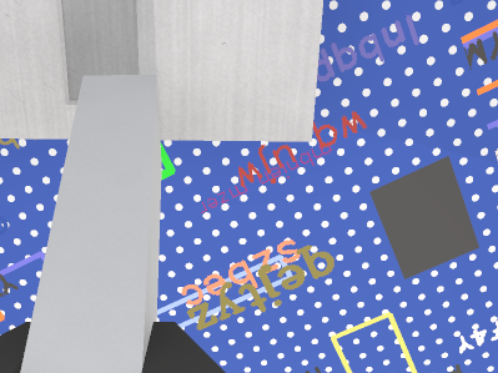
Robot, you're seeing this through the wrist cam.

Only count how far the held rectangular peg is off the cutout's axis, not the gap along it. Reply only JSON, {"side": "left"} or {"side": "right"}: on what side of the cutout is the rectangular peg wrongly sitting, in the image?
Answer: {"side": "right"}

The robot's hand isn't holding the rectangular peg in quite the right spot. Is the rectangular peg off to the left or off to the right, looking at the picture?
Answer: It's off to the right.

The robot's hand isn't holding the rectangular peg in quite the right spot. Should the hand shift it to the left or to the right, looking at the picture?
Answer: It should shift it to the left.

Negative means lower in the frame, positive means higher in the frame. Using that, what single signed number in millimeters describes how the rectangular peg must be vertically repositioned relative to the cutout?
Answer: +17 mm

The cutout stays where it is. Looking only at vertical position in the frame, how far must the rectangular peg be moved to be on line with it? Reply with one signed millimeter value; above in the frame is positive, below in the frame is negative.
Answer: +17 mm

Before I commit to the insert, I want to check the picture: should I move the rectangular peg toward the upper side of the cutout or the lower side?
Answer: Move it toward the upper side in the picture.

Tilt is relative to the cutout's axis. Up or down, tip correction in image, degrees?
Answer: Down 19°
